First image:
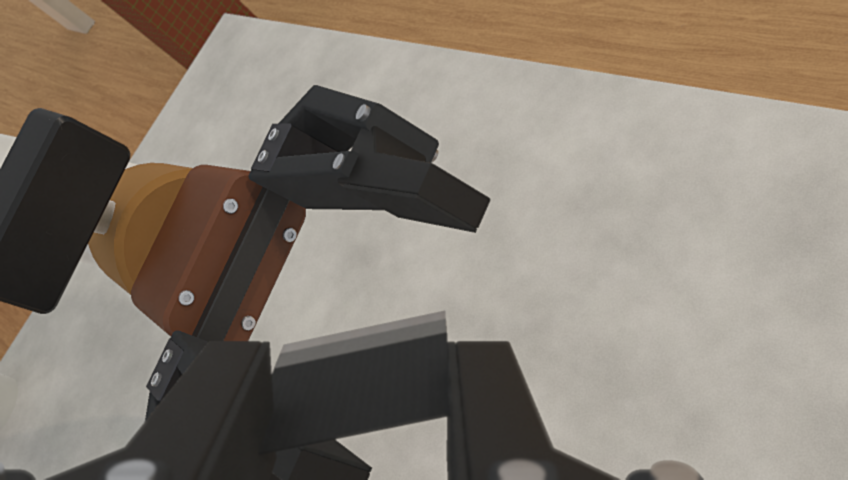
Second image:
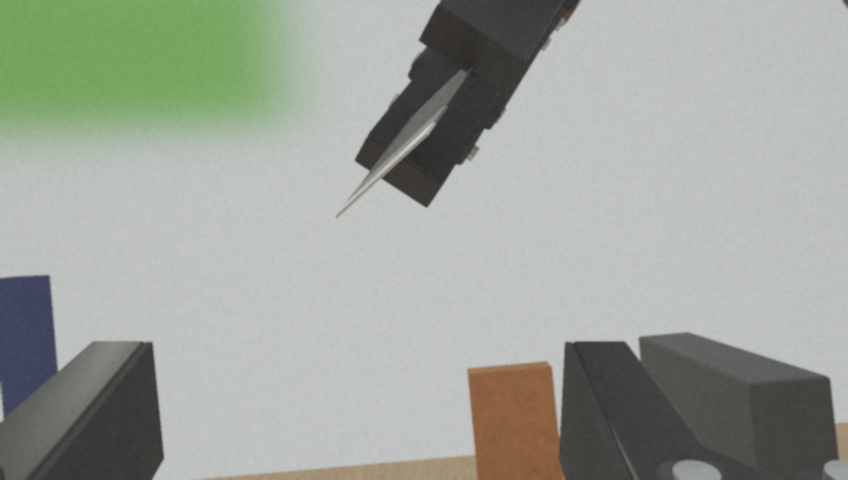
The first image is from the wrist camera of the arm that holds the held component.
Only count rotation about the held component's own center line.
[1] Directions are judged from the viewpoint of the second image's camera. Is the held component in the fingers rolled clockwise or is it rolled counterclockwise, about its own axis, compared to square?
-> clockwise

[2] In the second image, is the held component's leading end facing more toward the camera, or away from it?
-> toward

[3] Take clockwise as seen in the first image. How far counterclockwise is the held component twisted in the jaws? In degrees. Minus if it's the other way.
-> 13

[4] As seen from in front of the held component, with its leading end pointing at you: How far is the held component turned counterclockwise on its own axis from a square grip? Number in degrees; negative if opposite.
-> -13

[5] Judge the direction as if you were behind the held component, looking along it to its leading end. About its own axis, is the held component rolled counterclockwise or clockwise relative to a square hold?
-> counterclockwise
